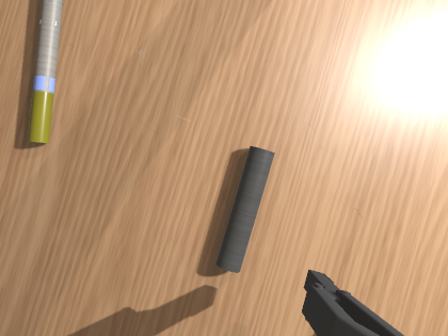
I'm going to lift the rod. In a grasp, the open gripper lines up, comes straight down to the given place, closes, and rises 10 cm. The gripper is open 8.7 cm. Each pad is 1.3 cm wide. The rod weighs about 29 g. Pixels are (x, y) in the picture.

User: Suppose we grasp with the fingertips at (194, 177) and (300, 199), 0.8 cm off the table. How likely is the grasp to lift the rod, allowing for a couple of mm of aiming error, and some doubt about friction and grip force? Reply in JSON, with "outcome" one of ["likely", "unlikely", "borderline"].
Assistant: {"outcome": "likely"}
